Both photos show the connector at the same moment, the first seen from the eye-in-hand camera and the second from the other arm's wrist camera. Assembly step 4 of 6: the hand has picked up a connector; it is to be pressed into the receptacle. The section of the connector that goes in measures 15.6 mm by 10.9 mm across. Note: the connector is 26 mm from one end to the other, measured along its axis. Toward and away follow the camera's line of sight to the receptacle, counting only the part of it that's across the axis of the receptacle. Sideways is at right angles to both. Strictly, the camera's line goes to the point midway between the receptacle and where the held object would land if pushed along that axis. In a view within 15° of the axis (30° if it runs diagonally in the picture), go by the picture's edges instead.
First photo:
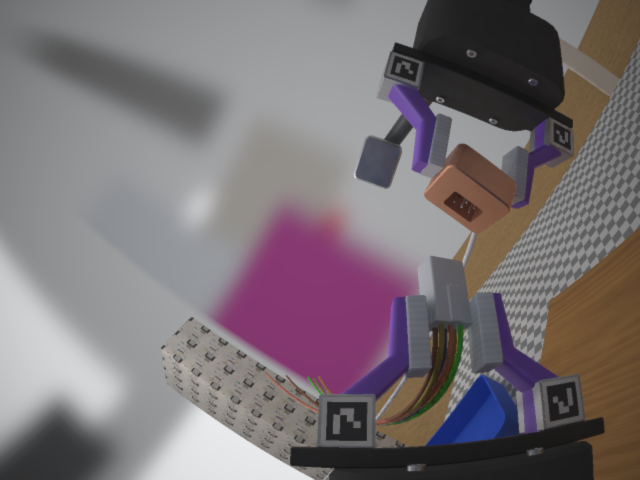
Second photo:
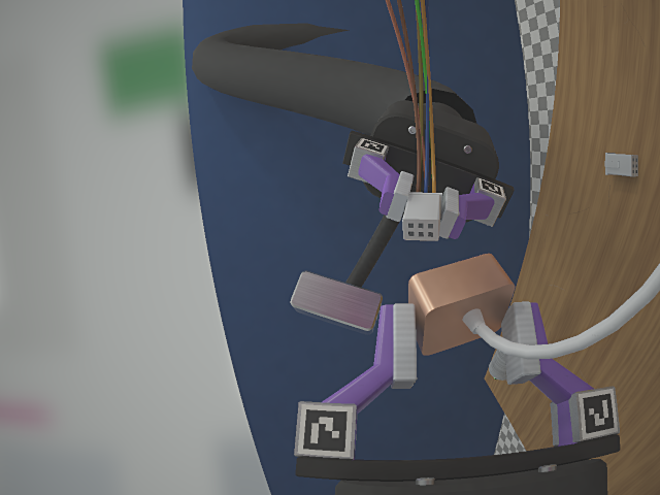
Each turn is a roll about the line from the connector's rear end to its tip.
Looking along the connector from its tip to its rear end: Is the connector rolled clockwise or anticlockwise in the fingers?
anticlockwise
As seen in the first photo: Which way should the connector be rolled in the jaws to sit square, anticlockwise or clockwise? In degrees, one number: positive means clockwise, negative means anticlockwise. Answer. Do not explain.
-20
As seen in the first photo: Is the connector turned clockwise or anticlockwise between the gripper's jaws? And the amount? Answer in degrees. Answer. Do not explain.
clockwise, 20 degrees
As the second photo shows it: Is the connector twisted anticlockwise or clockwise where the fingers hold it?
anticlockwise
